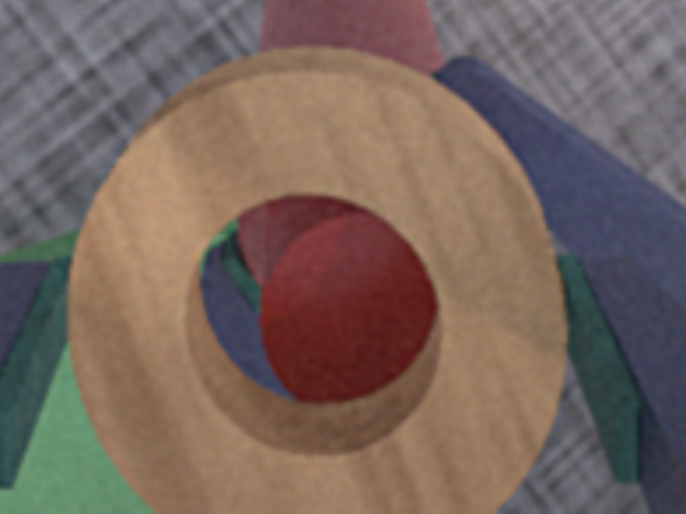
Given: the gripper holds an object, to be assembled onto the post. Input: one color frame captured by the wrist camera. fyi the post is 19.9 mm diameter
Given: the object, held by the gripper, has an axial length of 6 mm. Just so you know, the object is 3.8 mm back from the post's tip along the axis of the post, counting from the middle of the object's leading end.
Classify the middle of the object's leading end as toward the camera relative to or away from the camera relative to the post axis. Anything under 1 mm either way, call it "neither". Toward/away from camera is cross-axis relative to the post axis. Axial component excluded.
Toward
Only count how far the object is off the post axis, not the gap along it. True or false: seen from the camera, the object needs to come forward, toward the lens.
False
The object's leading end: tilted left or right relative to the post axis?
Right
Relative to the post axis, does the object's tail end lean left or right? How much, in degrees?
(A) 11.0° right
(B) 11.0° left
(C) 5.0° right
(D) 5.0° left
D
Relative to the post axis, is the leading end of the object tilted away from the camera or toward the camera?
Away
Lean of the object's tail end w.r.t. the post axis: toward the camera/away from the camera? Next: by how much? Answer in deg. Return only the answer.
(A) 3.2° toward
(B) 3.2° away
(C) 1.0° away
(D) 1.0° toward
A
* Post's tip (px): x=368, y=320
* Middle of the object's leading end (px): x=318, y=281
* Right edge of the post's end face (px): x=477, y=314
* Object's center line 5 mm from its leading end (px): x=313, y=315
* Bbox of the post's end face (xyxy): [259, 212, 477, 426]
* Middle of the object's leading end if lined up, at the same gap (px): x=370, y=348
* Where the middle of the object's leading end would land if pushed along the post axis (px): x=318, y=255
